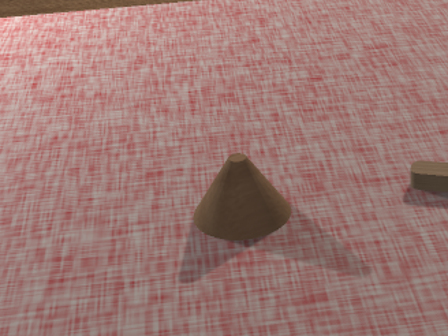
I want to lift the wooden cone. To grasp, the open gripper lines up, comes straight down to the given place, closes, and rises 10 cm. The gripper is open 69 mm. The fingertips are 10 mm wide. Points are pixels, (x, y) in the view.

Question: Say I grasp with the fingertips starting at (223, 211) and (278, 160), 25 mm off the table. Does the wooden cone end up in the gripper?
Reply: No.
